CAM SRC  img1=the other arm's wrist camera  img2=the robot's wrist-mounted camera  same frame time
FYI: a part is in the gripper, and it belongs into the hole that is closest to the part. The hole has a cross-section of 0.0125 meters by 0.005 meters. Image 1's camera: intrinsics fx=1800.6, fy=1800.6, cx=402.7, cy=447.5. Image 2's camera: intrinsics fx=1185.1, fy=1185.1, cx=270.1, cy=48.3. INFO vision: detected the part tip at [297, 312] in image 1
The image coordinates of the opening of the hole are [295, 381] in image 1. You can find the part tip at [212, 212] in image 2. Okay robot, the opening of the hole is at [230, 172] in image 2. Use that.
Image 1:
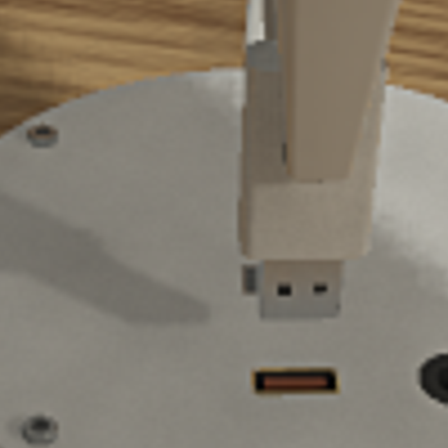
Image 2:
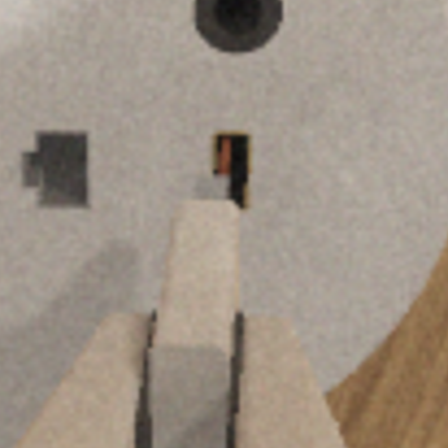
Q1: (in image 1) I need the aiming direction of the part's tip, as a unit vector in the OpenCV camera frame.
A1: [-0.10, 0.77, 0.63]
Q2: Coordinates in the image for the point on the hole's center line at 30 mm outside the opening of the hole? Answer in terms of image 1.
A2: [309, 225]
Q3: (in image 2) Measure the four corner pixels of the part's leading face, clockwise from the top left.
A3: [195, 174], [228, 175], [228, 249], [196, 249]
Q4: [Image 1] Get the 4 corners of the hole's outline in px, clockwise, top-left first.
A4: [253, 371], [334, 370], [337, 392], [256, 393]
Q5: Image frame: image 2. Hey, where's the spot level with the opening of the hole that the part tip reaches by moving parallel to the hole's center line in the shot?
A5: [210, 173]
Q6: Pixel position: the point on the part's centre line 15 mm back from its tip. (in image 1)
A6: [303, 227]
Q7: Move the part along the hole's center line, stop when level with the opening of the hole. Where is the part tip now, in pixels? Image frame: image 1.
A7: [292, 368]
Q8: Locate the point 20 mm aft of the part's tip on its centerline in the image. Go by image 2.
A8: [203, 295]
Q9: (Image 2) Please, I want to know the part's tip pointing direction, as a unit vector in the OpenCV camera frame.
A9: [0.01, -0.39, 0.92]
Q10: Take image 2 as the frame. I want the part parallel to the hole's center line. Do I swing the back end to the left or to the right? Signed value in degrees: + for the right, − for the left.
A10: 5
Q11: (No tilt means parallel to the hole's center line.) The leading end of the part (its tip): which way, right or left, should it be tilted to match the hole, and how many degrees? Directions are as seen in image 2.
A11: Left, 5°
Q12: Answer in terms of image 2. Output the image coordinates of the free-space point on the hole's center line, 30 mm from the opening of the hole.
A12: [240, 288]
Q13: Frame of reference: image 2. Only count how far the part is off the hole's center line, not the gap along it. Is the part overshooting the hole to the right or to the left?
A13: left
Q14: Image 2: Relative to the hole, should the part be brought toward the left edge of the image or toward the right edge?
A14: It should be brought toward the right edge.
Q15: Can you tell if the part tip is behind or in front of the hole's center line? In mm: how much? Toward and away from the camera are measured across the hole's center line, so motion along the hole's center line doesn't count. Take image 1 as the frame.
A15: behind, 3 mm
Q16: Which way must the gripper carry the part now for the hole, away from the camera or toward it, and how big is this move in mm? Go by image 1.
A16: Toward the camera, 3 mm.
